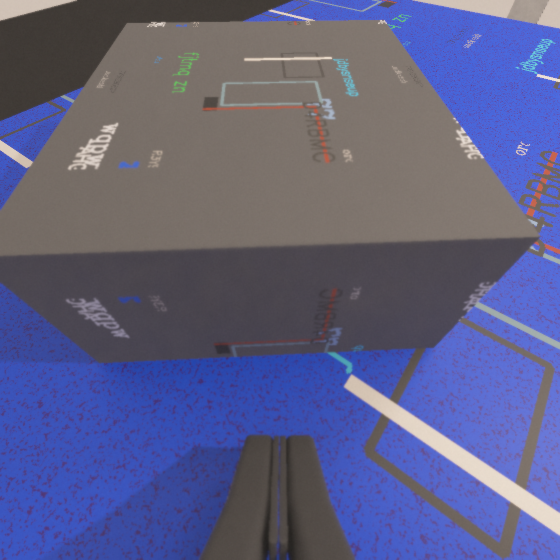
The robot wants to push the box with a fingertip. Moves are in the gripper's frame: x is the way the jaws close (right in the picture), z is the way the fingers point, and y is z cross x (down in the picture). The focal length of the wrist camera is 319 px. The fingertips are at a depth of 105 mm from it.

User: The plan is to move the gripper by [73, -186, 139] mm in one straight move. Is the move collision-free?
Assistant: No.

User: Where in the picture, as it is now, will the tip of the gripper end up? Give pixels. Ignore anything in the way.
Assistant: [392, 67]

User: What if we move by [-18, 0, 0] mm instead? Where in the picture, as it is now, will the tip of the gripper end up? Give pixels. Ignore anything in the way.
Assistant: [226, 456]
